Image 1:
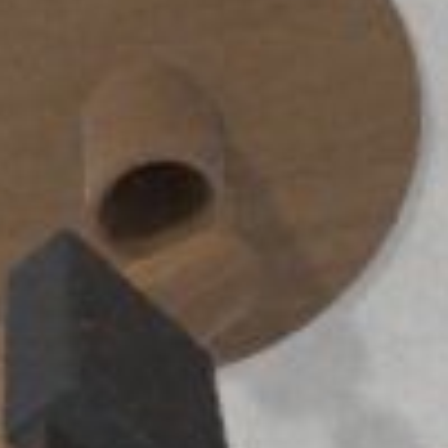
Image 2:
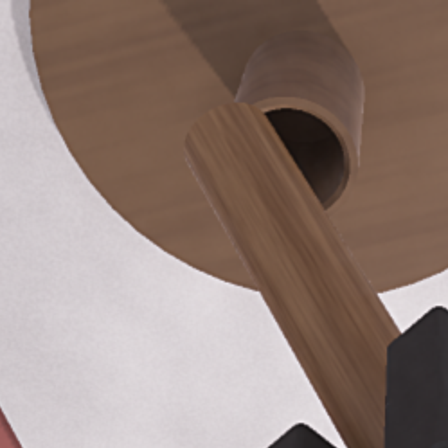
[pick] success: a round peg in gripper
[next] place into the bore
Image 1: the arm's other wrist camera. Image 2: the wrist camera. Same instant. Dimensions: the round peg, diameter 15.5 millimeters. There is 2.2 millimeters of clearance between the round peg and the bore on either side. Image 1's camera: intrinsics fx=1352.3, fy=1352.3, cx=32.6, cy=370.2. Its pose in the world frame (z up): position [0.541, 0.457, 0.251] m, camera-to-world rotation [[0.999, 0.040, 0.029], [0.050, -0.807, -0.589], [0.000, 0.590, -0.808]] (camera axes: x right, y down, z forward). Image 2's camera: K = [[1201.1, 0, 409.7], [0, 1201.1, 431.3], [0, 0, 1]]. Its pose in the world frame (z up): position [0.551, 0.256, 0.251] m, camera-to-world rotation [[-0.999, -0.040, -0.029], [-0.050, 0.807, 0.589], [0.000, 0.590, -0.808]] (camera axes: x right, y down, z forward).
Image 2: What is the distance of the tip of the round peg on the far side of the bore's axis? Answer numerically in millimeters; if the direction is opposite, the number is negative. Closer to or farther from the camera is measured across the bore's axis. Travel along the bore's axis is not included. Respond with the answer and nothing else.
-5
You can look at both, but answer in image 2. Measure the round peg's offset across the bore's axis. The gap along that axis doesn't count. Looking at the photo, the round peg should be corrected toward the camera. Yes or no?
No
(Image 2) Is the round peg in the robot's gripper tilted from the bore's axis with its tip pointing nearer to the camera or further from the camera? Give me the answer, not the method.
Nearer
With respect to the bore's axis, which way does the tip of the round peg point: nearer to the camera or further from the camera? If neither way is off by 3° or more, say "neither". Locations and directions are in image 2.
Nearer
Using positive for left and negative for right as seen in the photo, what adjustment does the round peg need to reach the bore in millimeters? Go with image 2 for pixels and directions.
-12 mm
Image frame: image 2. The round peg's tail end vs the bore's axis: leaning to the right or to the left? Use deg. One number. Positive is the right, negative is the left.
31.3
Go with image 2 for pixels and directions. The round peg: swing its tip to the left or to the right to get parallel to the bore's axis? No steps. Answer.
Right
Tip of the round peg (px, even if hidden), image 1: (220, 275)
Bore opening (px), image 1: (160, 215)
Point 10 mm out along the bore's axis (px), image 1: (165, 246)
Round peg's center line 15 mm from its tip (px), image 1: (189, 292)
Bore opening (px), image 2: (288, 164)
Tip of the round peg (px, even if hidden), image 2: (223, 134)
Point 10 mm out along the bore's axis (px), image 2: (284, 187)
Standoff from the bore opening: 6 mm
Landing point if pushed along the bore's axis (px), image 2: (227, 120)
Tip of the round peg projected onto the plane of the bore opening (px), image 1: (216, 256)
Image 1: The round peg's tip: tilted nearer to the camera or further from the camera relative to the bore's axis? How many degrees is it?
25.7° further
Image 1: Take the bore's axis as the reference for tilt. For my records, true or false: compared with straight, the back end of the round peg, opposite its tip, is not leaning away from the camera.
True
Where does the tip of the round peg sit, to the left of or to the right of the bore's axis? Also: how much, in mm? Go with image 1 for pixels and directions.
8 mm right
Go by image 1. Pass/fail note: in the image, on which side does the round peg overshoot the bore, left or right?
Right
